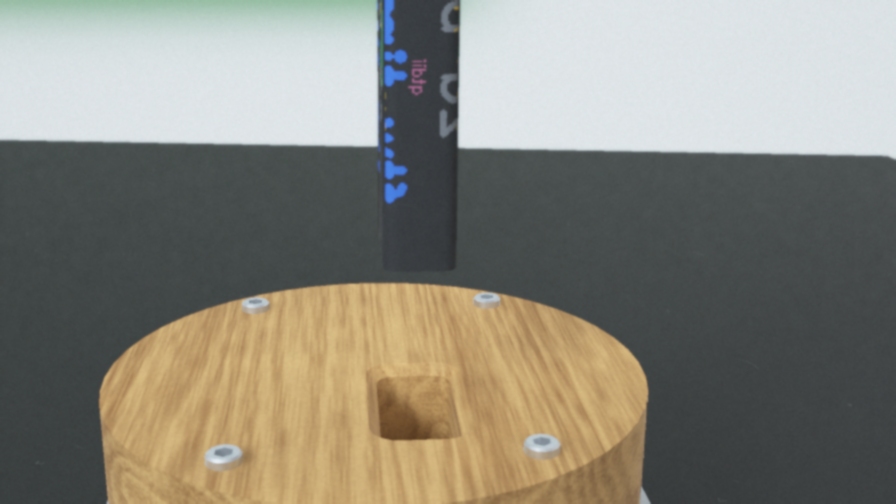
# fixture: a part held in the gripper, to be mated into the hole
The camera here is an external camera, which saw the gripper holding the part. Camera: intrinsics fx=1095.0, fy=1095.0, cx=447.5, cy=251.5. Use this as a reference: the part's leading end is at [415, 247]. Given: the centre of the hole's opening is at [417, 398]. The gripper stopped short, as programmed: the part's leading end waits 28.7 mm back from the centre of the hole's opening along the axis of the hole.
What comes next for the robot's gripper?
It's lined up and straight, so guide it straight in.
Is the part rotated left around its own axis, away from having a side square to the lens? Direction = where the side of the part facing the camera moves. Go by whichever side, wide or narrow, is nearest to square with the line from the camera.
No
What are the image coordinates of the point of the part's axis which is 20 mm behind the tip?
[415, 133]
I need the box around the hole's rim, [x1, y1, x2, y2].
[375, 365, 464, 435]
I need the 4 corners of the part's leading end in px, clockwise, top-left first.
[377, 226], [442, 225], [457, 271], [383, 272]
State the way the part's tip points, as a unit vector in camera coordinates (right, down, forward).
[-0.01, 0.95, 0.30]
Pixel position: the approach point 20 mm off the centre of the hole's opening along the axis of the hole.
[417, 294]
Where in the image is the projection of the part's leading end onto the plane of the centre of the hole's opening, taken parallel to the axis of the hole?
[414, 398]
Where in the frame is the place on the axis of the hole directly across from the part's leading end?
[417, 247]
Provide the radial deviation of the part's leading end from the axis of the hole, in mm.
0
